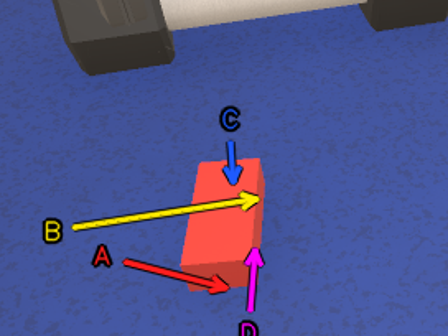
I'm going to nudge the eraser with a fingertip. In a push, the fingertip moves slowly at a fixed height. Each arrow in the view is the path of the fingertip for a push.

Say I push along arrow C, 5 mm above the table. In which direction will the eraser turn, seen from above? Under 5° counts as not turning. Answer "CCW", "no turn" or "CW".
no turn
